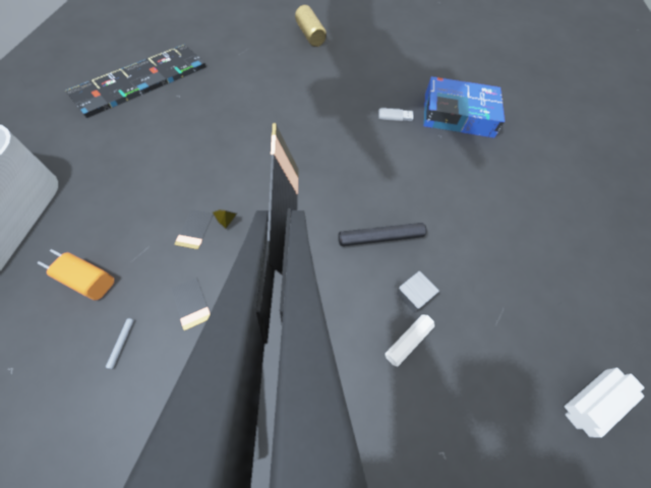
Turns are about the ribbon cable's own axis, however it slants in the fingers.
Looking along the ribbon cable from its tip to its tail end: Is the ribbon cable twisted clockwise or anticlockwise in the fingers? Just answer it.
Clockwise

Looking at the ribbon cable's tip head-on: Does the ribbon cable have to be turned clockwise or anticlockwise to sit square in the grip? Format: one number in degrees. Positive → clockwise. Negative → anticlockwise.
-14

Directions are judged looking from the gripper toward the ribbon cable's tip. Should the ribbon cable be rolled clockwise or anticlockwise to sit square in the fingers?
Clockwise
